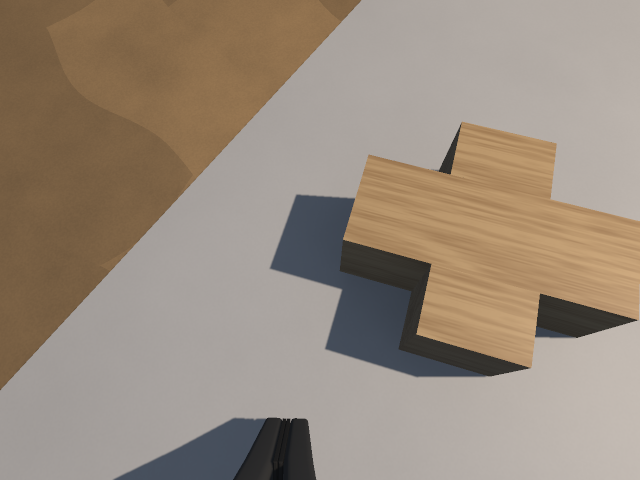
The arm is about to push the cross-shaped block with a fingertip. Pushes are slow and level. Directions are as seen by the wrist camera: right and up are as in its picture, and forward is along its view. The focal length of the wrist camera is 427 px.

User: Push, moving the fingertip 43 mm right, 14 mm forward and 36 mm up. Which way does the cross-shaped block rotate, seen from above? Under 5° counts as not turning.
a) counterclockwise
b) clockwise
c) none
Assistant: a
